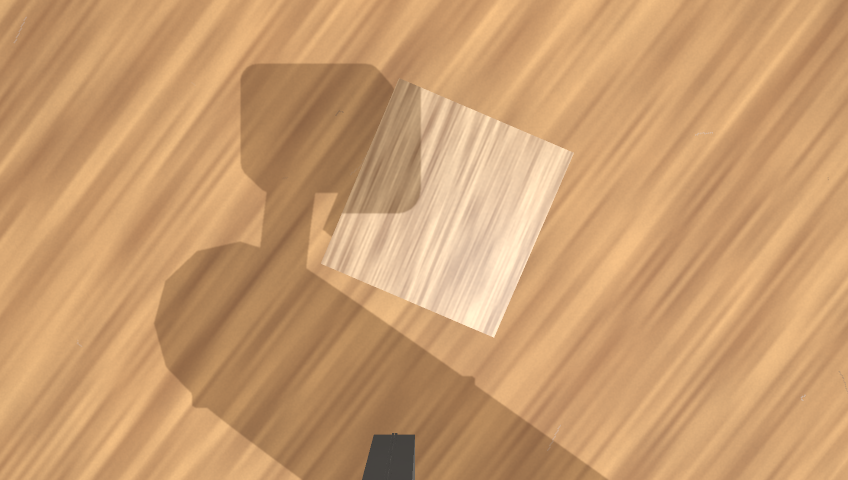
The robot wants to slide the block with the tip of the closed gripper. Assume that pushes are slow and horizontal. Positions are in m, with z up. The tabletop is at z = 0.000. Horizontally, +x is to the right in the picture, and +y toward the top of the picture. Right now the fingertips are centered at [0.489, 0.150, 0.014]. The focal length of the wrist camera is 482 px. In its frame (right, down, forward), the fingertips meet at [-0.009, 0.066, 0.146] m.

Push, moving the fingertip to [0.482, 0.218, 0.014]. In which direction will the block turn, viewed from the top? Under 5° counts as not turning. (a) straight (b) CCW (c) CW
c

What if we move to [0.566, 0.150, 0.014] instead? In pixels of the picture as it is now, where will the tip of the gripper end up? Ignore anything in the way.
[648, 458]

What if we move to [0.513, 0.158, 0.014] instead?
[473, 428]

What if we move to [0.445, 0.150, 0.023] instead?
[237, 471]
